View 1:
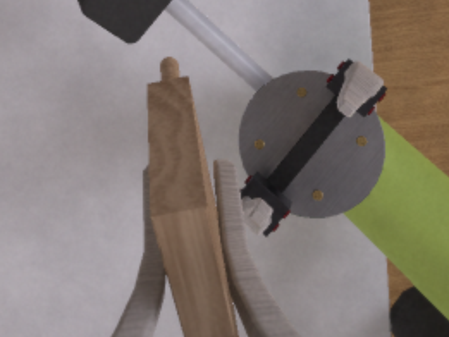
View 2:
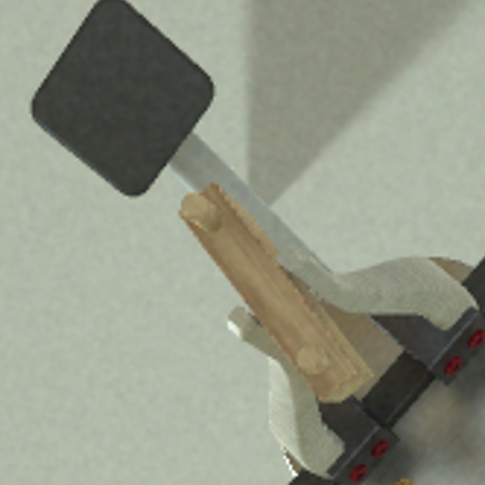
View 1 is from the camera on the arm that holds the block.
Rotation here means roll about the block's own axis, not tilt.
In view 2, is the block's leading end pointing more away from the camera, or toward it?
toward

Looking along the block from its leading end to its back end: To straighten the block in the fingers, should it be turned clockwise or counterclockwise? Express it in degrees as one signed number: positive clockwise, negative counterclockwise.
-11.4

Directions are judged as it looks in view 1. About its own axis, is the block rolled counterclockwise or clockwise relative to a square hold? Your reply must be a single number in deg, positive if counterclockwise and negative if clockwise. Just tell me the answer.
11.4
